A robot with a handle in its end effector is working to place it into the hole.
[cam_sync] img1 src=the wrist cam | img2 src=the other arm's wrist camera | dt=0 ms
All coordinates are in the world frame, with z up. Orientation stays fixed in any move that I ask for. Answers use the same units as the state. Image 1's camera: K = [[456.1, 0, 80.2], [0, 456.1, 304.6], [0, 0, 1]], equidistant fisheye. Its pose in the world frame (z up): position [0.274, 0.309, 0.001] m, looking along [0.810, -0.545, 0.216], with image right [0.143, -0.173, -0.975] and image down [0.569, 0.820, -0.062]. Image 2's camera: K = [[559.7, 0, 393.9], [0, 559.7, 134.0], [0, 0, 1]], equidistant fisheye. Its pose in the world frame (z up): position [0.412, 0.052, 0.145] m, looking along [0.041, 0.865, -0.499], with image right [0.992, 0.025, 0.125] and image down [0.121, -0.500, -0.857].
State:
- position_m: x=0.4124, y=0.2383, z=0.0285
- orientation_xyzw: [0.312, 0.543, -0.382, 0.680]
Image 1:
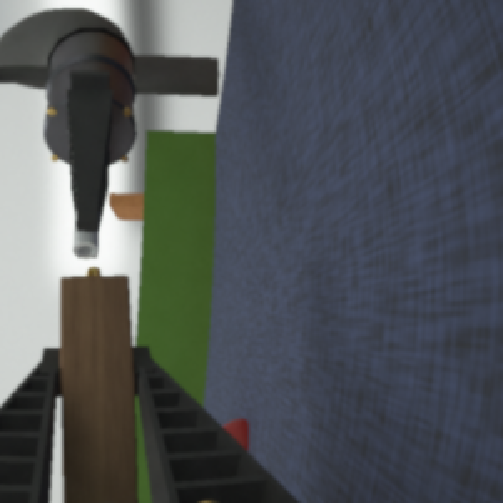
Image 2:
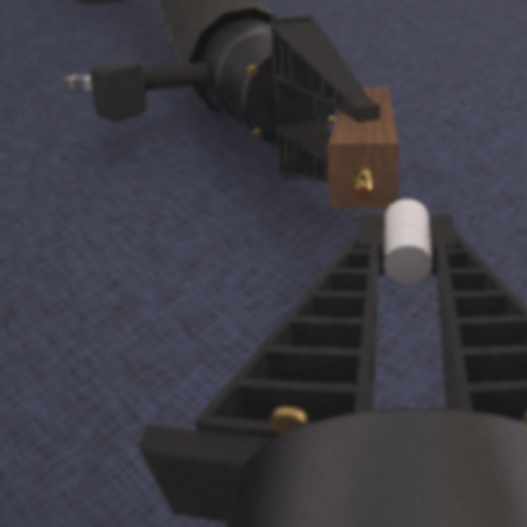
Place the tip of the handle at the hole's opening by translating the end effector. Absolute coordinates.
x=0.4259, y=0.2168, z=0.0372

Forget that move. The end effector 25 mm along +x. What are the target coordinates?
x=0.4374, y=0.2383, z=0.0285
